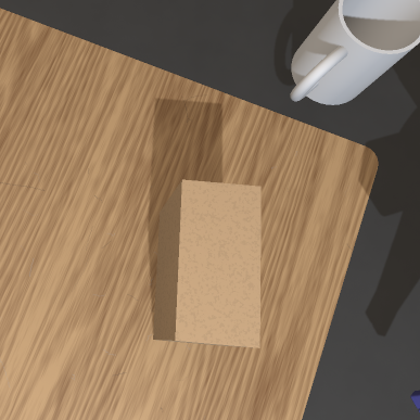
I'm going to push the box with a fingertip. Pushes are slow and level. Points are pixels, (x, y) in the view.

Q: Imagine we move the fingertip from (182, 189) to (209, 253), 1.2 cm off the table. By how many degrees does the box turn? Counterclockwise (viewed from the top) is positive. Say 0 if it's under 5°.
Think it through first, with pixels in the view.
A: In the view, it goes mostly down.
The center of mass is at (202, 269). Projected to the push's height, it's at (192, 274).
The push's line passes right of the center of mass.
Pushing down, right of the center of mass, turns it clockwise.
Answer: -17
